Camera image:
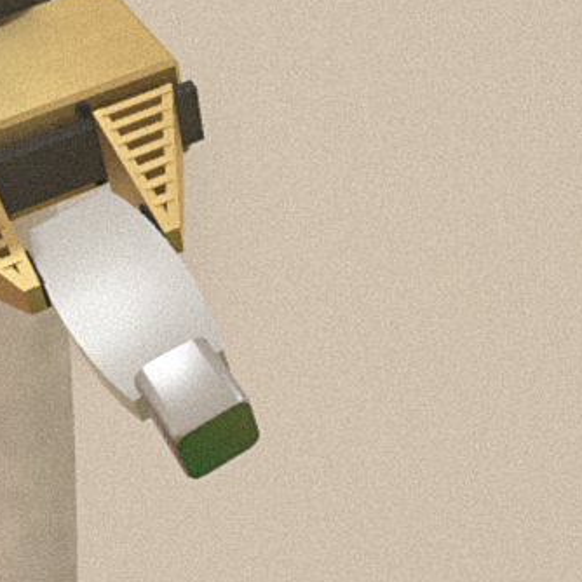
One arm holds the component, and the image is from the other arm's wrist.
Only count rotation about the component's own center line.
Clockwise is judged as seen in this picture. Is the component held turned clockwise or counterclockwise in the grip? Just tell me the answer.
counterclockwise
